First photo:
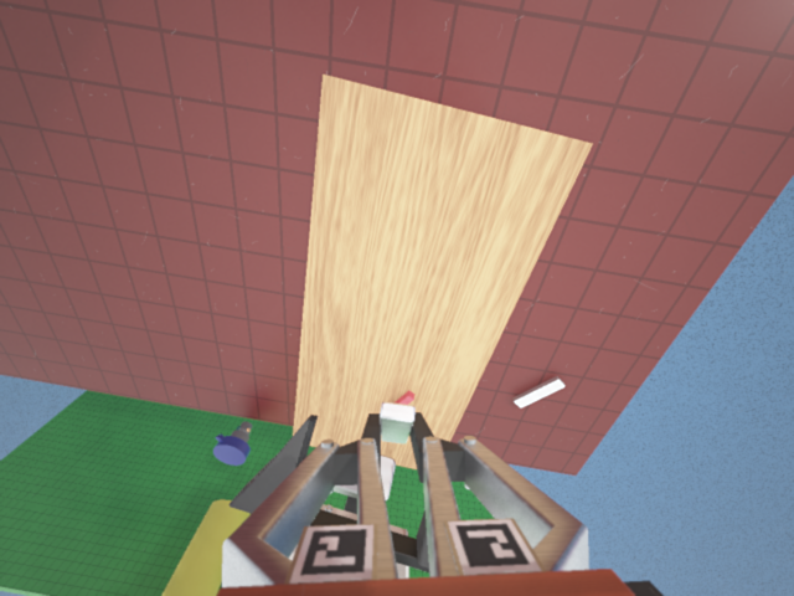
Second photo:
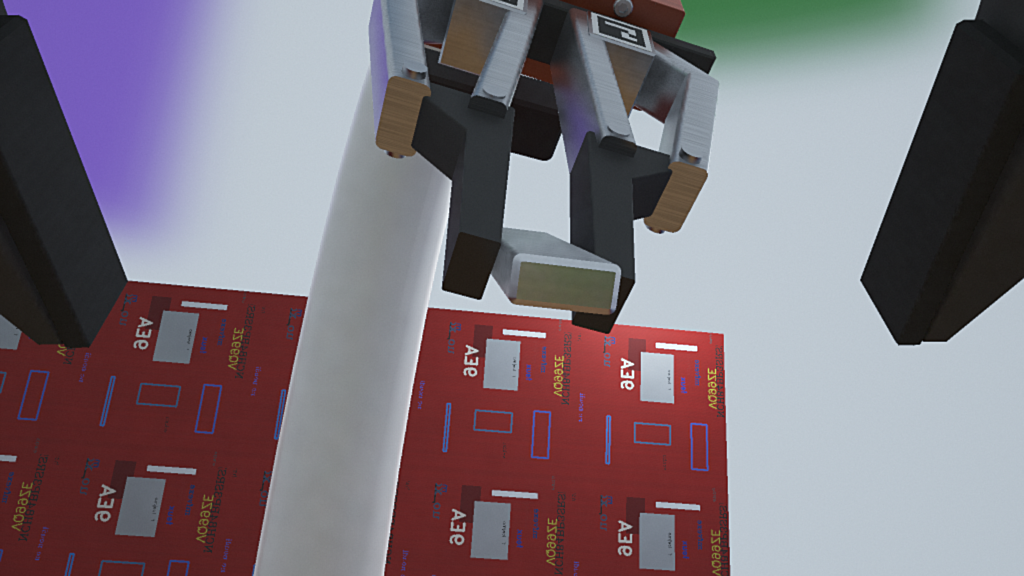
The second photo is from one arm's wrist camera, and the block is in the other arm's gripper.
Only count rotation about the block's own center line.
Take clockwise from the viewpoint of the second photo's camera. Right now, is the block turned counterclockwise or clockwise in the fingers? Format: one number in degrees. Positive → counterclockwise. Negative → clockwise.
8.7
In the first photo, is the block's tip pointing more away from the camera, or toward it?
Away
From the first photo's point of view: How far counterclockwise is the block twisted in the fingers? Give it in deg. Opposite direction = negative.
-8.7
